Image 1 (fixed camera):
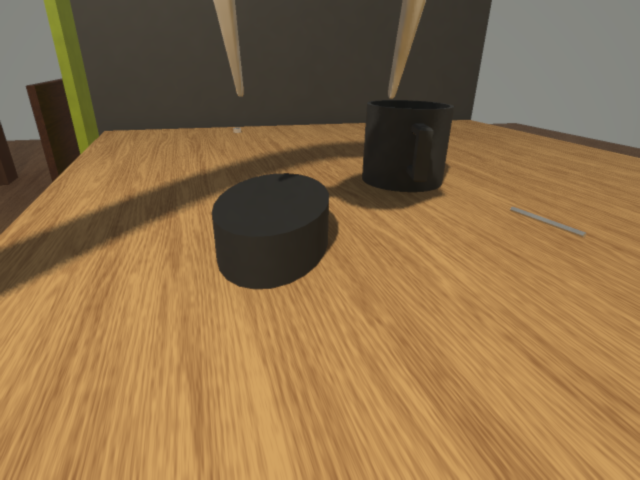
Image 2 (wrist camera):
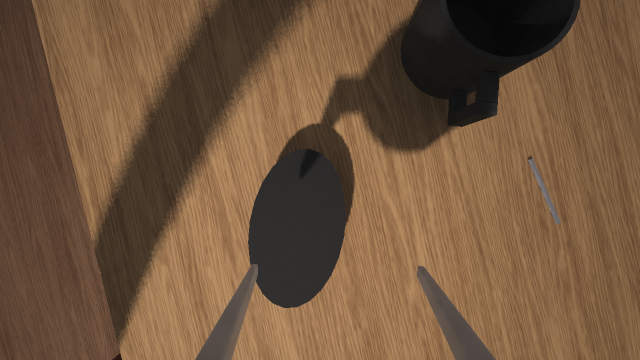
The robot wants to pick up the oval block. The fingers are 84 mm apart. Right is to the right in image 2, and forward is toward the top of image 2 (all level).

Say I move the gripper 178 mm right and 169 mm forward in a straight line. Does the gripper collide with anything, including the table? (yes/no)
no
